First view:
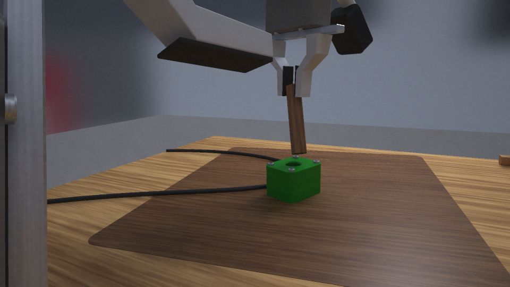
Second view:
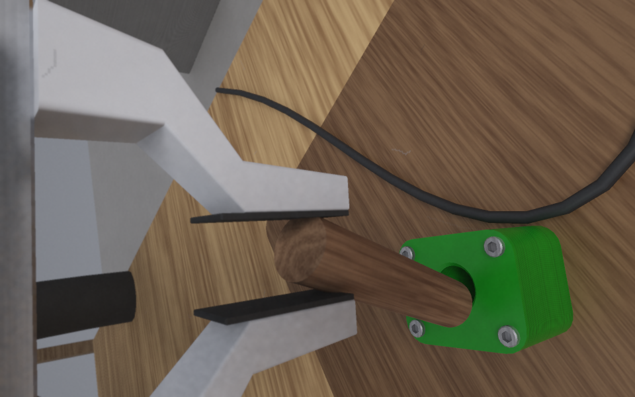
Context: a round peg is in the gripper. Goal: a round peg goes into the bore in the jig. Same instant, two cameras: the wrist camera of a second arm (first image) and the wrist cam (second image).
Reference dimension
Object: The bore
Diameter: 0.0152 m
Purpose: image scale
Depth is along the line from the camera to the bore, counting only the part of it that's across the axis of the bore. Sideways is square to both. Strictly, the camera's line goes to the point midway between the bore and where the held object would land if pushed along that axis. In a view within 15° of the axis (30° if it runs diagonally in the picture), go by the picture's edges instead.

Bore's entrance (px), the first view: (293,163)
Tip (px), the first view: (299,153)
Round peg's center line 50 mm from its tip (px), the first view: (294,103)
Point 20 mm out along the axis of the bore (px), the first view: (293,143)
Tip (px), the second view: (449,303)
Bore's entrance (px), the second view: (453,288)
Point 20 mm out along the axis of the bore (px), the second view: (412,297)
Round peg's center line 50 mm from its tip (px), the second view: (352,266)
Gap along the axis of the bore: 9.8 mm
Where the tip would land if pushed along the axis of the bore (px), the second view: (468,298)
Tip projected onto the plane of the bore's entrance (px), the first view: (299,163)
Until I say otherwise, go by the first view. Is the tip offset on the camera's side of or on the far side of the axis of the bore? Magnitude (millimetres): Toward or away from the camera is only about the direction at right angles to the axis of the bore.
Far side, 1.9 mm
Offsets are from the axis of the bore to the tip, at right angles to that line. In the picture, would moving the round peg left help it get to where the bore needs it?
Yes
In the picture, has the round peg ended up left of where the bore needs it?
No
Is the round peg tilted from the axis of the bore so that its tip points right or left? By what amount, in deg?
Right, 5°
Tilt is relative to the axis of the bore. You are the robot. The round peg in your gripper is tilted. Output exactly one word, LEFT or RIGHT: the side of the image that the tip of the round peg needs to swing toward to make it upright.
LEFT
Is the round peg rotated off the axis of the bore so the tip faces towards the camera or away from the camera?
Towards
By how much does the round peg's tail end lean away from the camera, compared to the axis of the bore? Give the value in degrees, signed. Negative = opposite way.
21
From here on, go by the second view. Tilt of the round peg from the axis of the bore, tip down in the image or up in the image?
Down
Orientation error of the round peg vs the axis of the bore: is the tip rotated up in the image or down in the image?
Down
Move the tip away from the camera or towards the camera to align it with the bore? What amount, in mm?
Away, 4.7 mm
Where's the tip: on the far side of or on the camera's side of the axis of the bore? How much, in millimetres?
Camera's side, 4.7 mm
